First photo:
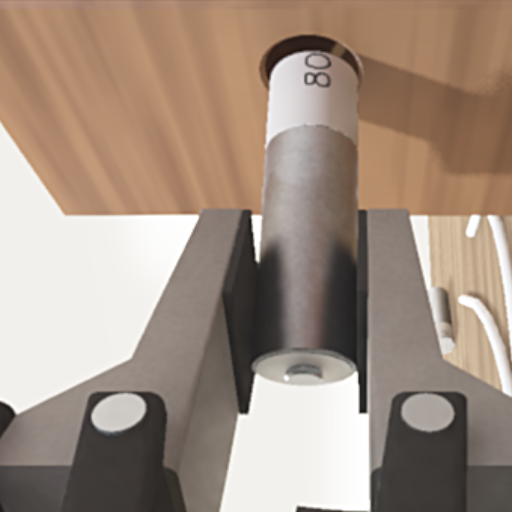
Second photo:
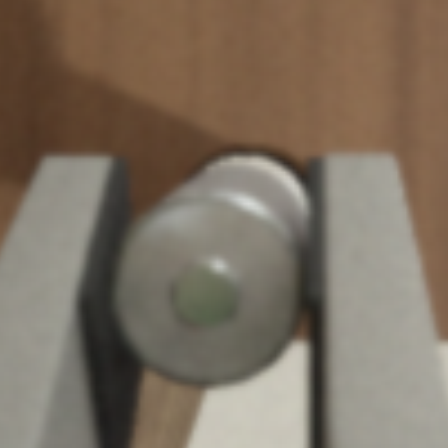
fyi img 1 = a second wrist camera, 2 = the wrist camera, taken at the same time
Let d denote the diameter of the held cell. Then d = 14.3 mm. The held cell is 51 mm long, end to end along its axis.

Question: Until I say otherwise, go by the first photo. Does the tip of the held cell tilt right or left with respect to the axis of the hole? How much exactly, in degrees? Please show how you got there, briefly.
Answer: Tip at (314, 82)
50 mm back along its center line: (304, 370)
If it were straight, that would be at (304, 370)
The difference has a component of 0.0 px right
At about 7.5 px/mm, that's 0.0 / 7.5 = 0.0 mm
Its back end leans asin(0.0 / 50) = 0° that way
Final answer: 0°
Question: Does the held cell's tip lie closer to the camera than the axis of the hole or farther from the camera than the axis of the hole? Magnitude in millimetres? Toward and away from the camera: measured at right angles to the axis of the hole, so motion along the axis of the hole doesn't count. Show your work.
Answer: Tip at (314, 82), hole at (311, 74)
Gap along the axis ≈ 1.7 mm
Pushed straight in, it lands at (315, 74)
Its miss has a component of 0.2 px closer to the camera
Scale that way ≈ 4.33 px/mm
Offset = 0.2 / 4.33 = 0.0 mm
Final answer: 0.0 mm
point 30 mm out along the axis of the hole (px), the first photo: (305, 230)
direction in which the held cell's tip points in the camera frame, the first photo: [0.00, -0.90, 0.43]
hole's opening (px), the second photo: (250, 218)
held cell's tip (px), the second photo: (244, 220)
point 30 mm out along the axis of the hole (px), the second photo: (233, 253)
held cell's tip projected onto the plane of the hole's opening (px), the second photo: (245, 218)
